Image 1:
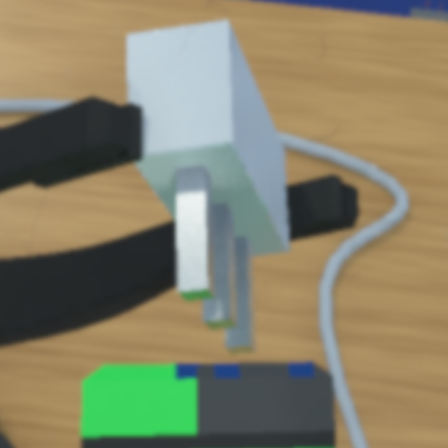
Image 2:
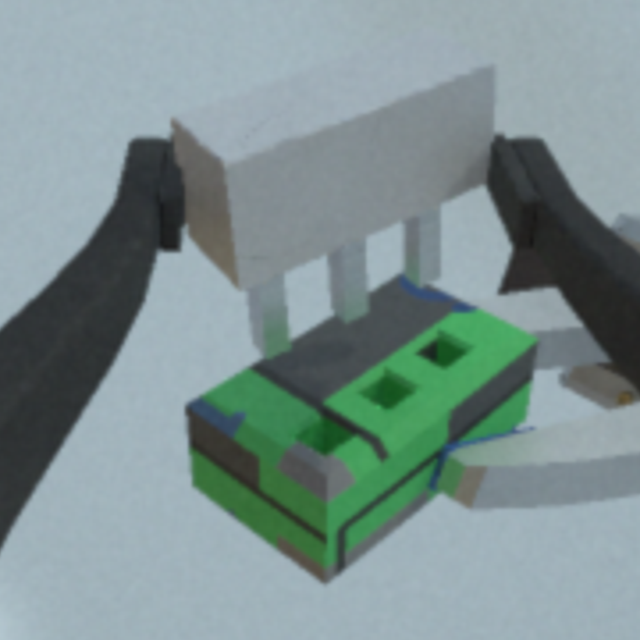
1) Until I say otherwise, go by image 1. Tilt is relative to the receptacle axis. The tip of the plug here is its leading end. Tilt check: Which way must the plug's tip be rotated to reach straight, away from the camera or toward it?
The tip must be rotated 5° away from the camera.

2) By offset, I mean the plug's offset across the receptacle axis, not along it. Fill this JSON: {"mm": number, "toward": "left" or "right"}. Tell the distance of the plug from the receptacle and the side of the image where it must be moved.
{"mm": 6.9, "toward": "left"}

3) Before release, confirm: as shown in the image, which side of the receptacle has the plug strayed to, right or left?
Right
